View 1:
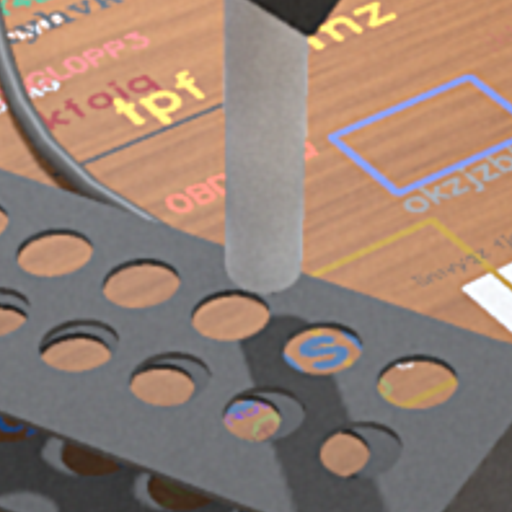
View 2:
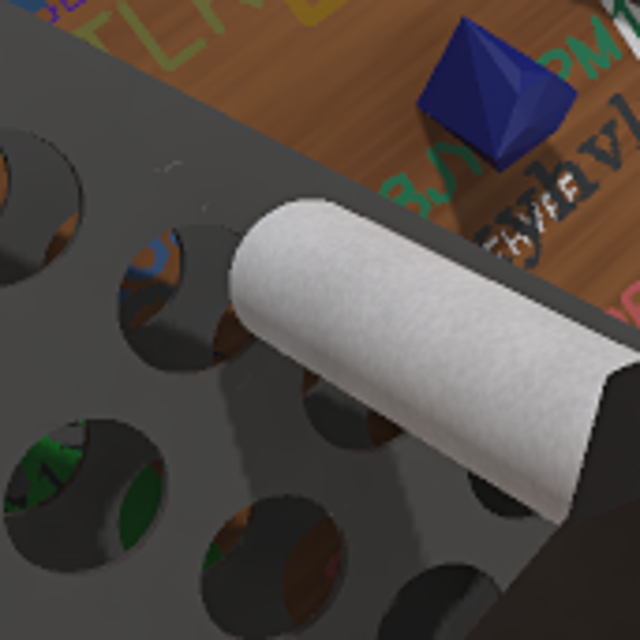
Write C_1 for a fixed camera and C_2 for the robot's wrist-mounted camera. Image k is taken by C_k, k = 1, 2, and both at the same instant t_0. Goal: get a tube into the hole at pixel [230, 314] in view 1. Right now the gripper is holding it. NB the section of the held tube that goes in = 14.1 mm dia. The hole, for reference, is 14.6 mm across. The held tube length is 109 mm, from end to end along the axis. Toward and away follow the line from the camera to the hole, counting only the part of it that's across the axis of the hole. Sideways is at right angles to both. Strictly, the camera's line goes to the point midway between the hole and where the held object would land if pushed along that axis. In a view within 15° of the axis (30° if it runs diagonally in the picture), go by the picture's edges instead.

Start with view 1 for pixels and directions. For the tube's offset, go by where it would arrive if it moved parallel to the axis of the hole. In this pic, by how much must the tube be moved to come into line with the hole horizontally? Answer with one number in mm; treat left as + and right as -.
+7.1 mm
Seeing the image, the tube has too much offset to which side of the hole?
The right
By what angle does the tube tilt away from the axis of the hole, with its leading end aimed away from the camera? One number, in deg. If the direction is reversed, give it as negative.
+9
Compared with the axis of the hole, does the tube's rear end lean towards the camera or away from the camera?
Towards
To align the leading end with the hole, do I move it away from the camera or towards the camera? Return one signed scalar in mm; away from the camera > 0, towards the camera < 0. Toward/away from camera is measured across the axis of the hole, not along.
-2.4
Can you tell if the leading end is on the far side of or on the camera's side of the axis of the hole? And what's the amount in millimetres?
Far side, 2.4 mm
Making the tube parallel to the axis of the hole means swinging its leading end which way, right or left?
Right
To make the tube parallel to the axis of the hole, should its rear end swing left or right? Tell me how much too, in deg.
Left, 4°
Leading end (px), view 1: (263, 268)
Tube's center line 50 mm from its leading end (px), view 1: (266, 68)
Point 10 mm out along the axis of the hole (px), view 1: (225, 273)
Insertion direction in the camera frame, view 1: [0.01, 0.71, 0.71]
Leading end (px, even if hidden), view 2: (297, 269)
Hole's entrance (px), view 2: (196, 299)
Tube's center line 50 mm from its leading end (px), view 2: (587, 431)
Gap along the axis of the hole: 8.2 mm
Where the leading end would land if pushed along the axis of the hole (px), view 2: (266, 260)
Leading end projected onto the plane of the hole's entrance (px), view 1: (267, 302)
